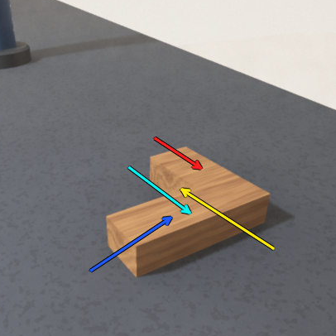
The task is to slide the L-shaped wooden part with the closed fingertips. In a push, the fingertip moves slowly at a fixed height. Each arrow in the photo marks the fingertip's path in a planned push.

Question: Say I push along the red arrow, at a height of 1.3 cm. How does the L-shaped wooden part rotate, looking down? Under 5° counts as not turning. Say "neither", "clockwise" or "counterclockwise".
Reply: clockwise
